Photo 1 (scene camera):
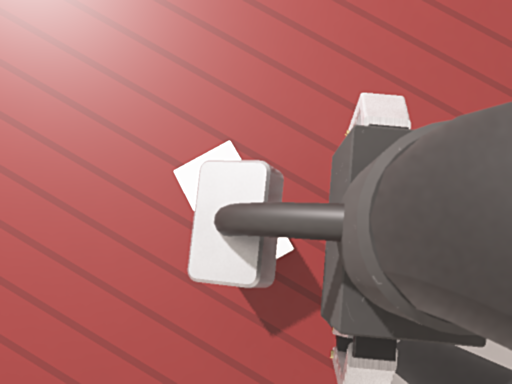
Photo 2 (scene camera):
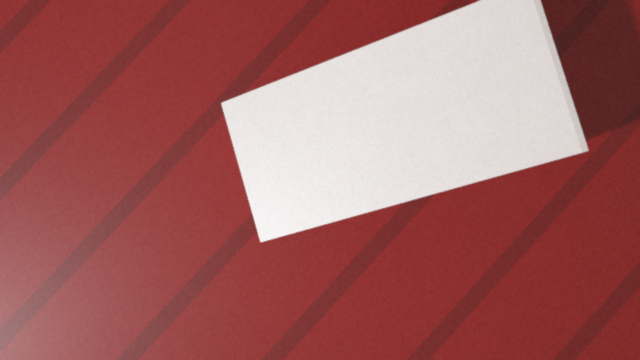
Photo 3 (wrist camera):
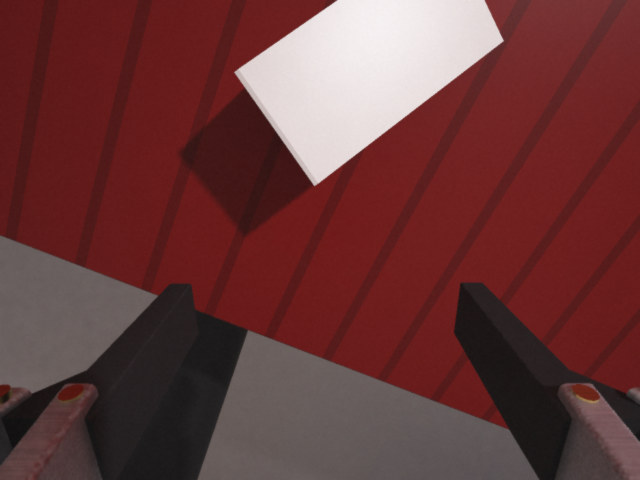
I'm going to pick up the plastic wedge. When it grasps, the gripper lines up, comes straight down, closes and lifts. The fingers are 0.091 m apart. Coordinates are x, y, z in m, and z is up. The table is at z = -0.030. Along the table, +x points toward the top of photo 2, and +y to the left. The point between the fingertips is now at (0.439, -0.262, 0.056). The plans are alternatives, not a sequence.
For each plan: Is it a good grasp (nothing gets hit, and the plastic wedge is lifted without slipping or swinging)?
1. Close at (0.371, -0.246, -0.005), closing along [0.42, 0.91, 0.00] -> No.
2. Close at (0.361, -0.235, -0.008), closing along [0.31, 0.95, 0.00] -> No.
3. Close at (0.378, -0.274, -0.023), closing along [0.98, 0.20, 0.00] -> No.
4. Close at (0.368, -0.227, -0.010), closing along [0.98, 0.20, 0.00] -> Yes.
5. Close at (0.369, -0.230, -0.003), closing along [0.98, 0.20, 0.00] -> Yes.
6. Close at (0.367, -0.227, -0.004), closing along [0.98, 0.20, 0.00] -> Yes.
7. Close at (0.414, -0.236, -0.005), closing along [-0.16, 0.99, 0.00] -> No.
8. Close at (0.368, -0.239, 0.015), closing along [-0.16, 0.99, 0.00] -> No.
